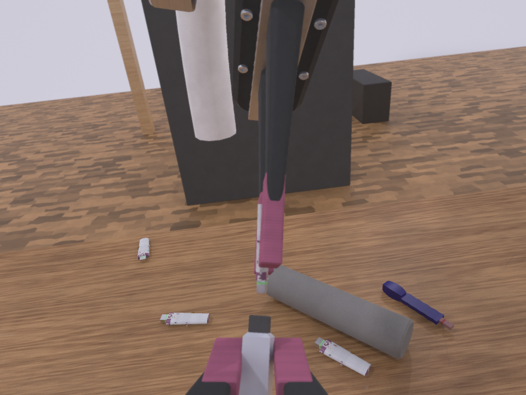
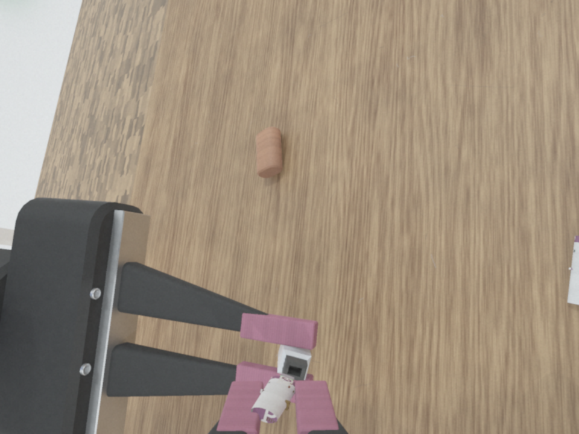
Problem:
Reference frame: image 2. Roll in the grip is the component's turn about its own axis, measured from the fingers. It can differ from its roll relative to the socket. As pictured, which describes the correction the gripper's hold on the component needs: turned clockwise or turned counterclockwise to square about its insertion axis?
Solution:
It needs to be turned counterclockwise.
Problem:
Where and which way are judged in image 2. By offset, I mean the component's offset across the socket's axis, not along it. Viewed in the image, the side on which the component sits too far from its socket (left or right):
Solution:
Left
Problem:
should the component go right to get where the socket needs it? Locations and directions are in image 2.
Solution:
yes
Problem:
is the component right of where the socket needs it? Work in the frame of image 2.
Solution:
no
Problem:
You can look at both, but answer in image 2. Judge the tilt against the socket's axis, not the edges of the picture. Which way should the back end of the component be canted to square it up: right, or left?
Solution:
It should be canted right.
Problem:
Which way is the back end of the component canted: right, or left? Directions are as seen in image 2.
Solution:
It's canted left.
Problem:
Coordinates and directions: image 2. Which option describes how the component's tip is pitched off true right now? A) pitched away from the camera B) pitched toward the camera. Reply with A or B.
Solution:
A
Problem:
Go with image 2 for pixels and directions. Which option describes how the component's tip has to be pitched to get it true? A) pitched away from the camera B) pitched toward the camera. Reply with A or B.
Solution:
B
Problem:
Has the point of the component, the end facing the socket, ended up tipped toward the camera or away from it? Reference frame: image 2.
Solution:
Away from it
